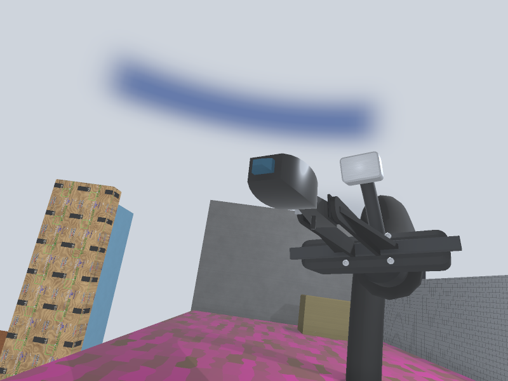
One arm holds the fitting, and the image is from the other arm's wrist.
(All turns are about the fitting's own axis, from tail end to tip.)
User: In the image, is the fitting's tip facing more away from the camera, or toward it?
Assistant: Toward
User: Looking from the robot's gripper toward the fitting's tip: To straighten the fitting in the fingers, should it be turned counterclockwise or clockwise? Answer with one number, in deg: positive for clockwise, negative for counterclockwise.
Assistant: 5
